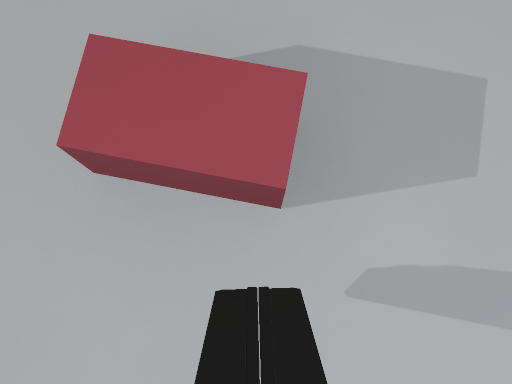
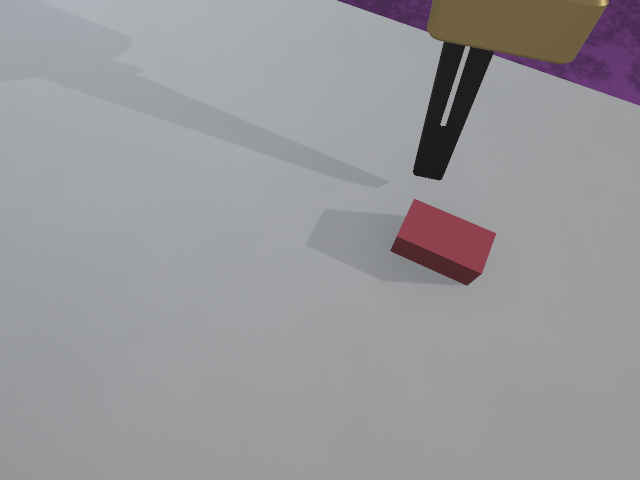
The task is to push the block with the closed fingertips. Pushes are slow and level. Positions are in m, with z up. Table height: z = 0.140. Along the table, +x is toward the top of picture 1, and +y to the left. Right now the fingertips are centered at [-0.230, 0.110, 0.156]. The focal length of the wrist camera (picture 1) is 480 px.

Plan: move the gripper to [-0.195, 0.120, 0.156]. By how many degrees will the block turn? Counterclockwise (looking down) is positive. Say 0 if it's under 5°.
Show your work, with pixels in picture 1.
The push goes from [258, 299] to [218, 151].
In picture 1, it goes mostly up.
The center of mass is at [191, 127]. Projected to the push's height, it's at [189, 122].
The push's line passes right of the center of mass.
Pushing up, right of the center of mass, turns it counterclockwise.
Answer: 16

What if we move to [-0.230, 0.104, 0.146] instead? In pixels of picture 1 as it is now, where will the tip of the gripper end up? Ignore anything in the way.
[281, 299]
